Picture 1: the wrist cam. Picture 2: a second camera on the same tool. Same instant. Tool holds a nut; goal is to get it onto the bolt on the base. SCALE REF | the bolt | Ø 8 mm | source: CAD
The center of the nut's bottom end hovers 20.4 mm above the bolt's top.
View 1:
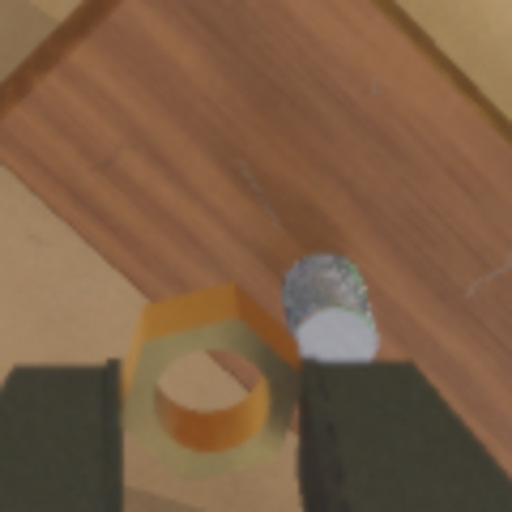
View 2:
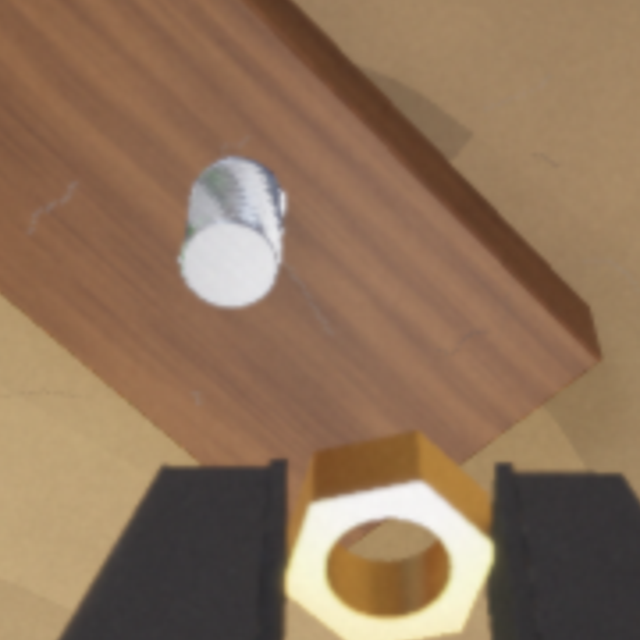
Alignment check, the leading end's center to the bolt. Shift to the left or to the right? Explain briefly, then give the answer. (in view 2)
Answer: Leading end at (386, 511), bolt at (229, 265)
Gap along the axis ≈ 20.4 mm
Pushed straight on, it lands at (381, 364)
Its miss has a component of 156.3 px to the right
Scale that way ≈ 12.45 px/mm
Offset = 156.3 / 12.45 = 12.6 mm
Final answer: left
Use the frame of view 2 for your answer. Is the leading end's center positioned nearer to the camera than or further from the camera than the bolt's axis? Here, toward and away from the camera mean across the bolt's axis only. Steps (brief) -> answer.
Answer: View 2: leading end at (386, 511), bolt at (229, 265)
View 1: leading end at (208, 362), bolt at (334, 346)
Let g be the gap along the axis, d the offset away from view 2's camera, and s the offset to the right in view 2
s ≈ 12.6 mm
In view 2 it looks 15.8 mm out along the axis: 0.46 g + 0.88 d - 0.09 s = 15.8
In view 1 it looks -0.9 mm out along the axis: 0.45 g - 0.86 d - 0.23 s = -0.9
Solving: g = 20.6 mm, d = 8.5 mm
Final answer: further
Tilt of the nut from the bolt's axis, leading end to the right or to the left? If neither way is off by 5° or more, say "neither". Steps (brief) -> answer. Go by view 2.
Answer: Leading end at (386, 511)
10 mm back along its center line: (389, 598)
If it were straight, that would be at (389, 598)
The difference has a component of 0.0 px to the right
At about 15.01 px/mm, that's 0.0 / 15.01 = 0.0 mm
Its back end leans asin(0.0 / 10) = 0° that way
Final answer: neither
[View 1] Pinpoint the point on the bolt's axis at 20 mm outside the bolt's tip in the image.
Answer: (356, 454)
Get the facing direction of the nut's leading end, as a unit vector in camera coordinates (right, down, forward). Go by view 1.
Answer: [0.04, -0.49, 0.87]
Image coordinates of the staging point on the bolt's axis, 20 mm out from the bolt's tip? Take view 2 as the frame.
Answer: (212, 399)
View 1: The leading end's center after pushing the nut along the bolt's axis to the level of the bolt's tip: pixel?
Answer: (199, 258)
